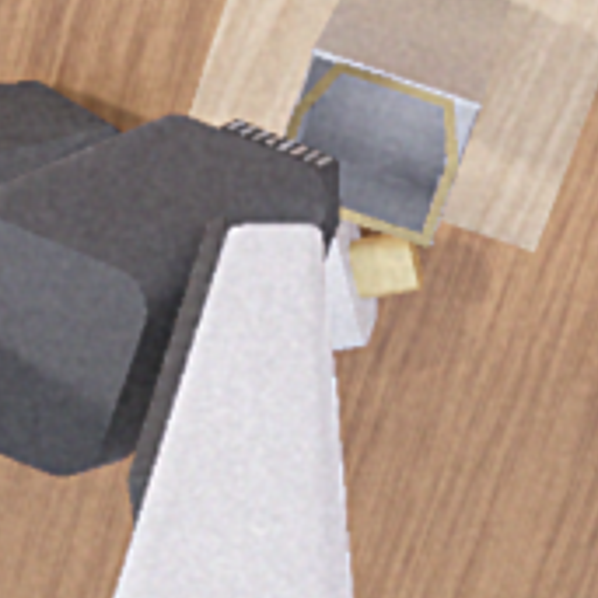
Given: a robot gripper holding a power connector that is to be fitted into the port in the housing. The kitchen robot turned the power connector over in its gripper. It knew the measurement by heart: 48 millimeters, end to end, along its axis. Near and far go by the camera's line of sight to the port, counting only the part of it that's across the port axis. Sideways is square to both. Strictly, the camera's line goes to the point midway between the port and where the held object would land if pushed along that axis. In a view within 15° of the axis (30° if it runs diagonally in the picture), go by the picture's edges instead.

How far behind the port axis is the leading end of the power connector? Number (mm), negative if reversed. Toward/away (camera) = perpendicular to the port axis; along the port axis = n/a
4.0
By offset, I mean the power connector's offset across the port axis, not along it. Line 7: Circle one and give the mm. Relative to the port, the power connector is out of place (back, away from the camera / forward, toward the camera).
Back, away from the camera, 4.0 mm
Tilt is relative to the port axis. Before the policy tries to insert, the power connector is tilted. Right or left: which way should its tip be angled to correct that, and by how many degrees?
Left, 13 degrees
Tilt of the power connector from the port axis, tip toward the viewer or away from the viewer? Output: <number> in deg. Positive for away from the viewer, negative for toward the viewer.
4
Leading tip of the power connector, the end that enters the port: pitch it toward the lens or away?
Toward the lens
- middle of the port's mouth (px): x=371, y=150
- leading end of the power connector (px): x=265, y=203
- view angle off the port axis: 22 degrees
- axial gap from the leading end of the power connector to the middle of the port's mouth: 12.5 mm
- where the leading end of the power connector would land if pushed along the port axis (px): x=289, y=157
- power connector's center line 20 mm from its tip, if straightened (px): x=221, y=290
